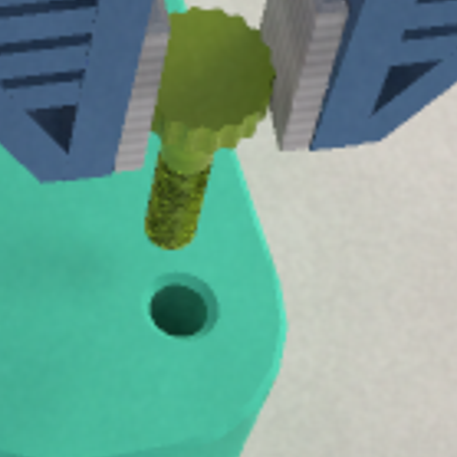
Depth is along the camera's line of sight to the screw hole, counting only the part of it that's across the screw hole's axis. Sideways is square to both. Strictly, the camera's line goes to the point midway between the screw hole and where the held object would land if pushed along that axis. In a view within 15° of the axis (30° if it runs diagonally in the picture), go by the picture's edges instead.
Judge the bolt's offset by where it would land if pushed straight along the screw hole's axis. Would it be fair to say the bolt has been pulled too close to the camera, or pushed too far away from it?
pushed

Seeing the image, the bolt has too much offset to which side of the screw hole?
The left

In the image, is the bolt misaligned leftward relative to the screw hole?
Yes

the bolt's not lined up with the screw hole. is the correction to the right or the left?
to the right

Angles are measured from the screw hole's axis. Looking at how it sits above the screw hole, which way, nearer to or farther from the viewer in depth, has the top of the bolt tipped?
Toward the viewer

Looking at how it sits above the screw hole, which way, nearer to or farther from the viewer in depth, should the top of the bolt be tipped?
Away from the viewer

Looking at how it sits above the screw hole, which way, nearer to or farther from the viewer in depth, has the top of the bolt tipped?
Toward the viewer

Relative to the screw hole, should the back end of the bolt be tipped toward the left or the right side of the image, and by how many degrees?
Toward the right side, 3 degrees

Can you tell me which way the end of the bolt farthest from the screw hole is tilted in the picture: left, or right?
Left

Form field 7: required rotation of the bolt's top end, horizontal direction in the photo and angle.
Right, 3°
